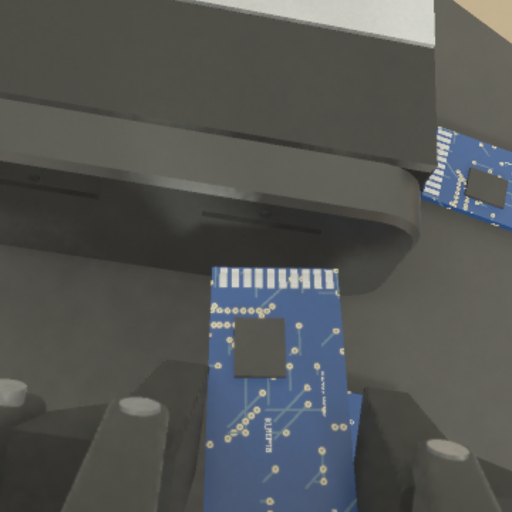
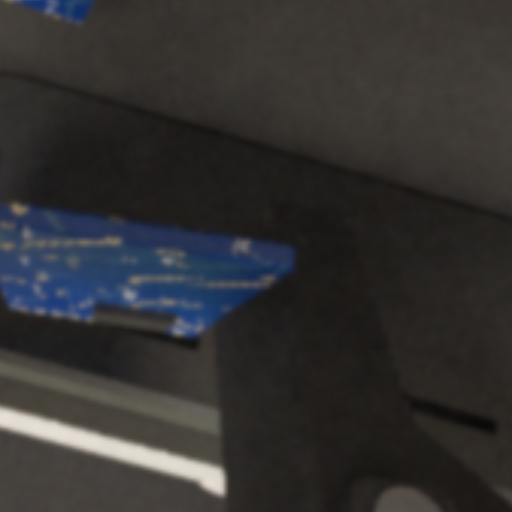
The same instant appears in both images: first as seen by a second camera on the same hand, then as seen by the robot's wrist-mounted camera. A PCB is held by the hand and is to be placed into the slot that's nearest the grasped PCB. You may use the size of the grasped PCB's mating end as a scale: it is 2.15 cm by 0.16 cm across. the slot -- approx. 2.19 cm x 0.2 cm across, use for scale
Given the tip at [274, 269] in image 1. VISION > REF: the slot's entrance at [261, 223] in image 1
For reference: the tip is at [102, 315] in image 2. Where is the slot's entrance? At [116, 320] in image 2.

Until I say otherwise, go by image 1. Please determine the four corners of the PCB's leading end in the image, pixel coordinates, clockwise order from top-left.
[212, 266], [337, 268], [336, 272], [212, 270]
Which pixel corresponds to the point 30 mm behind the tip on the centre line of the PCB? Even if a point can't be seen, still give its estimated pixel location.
[278, 447]
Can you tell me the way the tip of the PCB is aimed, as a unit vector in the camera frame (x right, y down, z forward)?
[-0.02, -0.79, 0.61]
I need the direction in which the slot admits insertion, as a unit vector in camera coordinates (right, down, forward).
[0.09, -0.85, 0.51]
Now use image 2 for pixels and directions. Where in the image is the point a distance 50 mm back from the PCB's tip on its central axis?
[127, 242]
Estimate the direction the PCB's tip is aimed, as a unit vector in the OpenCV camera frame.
[0.00, 0.14, 0.99]
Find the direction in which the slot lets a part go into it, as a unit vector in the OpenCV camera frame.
[-0.12, 0.24, 0.96]
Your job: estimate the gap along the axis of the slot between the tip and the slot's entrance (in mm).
9.6 mm
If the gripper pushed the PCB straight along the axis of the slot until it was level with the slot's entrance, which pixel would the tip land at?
[91, 331]
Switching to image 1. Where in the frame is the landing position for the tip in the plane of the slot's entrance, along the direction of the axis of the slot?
[279, 220]
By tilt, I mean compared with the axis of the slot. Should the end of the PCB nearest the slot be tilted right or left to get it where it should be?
right
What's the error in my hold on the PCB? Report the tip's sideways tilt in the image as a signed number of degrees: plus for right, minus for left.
-6°
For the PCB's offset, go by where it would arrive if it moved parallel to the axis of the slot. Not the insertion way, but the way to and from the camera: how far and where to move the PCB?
1.9 mm farther from the camera
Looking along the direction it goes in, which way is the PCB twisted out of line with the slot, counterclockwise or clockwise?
It's twisted 6° counterclockwise out of line.
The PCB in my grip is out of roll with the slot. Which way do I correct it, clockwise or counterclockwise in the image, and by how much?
Clockwise, by 6°.
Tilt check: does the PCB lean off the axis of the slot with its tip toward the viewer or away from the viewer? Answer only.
away
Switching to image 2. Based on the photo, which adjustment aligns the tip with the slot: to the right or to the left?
right
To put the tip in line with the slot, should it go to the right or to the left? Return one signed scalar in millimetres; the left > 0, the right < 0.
-3.3
